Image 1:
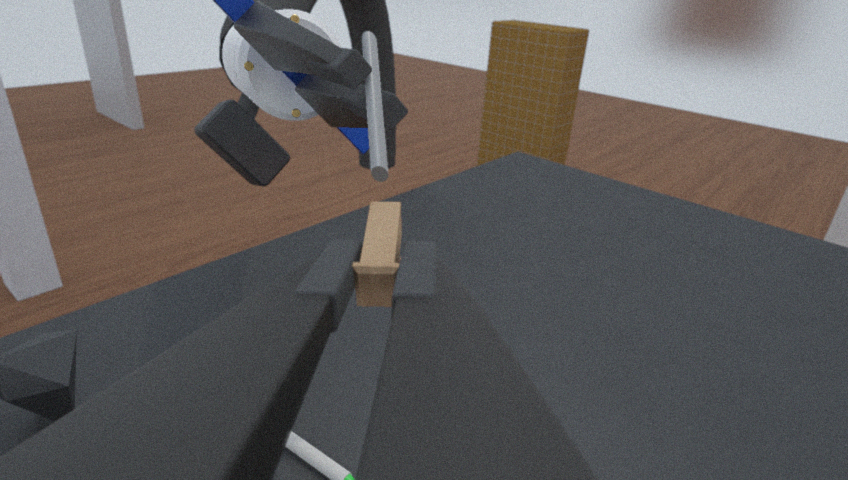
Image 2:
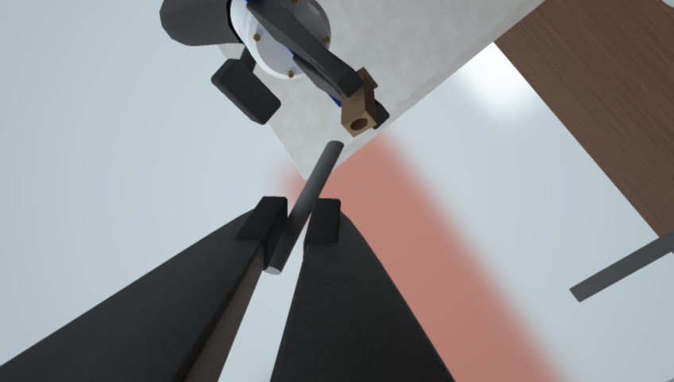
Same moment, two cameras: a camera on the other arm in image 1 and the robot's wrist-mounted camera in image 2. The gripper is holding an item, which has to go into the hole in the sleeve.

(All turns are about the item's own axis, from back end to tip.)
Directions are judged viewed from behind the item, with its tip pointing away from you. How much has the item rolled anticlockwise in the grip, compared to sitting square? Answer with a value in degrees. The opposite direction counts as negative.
27
